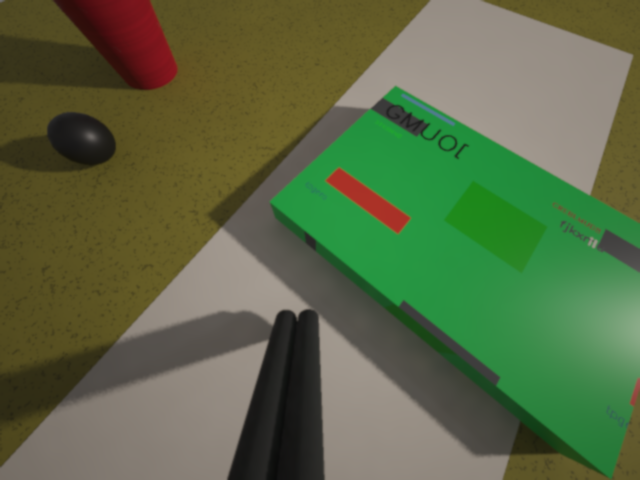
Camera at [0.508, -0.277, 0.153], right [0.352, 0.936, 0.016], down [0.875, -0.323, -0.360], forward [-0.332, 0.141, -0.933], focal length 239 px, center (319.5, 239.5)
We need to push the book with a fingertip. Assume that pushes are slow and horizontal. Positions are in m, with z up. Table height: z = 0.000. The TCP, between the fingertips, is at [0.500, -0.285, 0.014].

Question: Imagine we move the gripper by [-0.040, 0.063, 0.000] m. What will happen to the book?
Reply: It slides, and turns clockwise by about 15° (seen from above).

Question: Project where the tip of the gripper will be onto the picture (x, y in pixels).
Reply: [370, 224]

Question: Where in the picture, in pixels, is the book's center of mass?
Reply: [460, 231]
